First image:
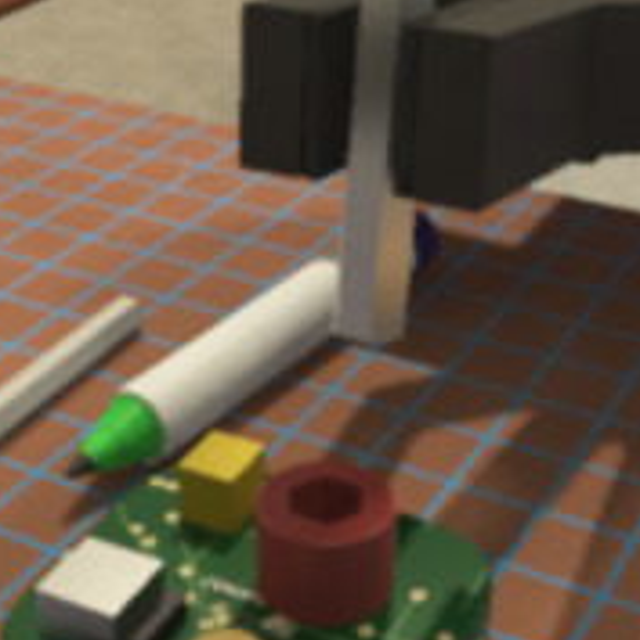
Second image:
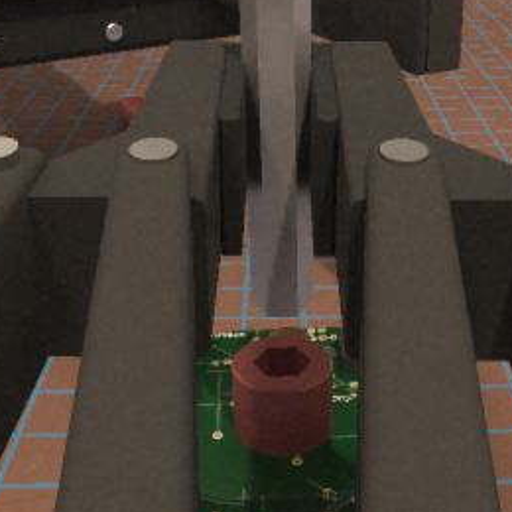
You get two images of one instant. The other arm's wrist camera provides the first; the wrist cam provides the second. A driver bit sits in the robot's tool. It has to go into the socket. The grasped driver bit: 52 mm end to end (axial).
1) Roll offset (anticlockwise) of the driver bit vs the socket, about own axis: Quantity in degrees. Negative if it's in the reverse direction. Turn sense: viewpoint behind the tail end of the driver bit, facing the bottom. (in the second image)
-2
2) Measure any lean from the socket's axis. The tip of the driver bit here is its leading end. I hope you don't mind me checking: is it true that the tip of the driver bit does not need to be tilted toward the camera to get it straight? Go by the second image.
No
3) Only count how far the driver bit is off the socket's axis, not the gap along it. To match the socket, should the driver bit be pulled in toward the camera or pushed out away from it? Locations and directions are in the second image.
Pushed out
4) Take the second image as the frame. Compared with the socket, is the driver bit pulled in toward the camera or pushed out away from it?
Pulled in
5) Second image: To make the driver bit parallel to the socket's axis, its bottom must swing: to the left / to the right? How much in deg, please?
0°
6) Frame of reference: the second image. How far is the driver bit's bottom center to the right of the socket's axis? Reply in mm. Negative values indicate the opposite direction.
+0.2
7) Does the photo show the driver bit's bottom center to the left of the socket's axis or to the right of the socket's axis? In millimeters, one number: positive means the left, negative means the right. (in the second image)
-0.2
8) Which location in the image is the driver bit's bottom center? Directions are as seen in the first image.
(367, 332)
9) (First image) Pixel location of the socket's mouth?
(325, 499)
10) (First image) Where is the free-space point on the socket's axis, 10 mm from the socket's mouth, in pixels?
(326, 424)
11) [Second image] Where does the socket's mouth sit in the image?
(282, 361)
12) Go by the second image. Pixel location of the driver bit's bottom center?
(282, 302)
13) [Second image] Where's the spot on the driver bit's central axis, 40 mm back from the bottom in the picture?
(276, 39)
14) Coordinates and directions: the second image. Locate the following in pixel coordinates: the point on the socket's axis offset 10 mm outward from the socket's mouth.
(280, 304)
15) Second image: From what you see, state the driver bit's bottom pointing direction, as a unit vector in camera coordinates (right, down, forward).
[0.03, 0.90, 0.43]
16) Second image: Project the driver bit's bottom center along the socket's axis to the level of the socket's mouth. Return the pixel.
(284, 402)
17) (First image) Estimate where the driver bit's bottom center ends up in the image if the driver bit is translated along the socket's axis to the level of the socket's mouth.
(365, 452)
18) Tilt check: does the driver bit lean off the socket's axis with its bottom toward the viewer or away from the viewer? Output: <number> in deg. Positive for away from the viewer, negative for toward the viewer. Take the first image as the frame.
-7
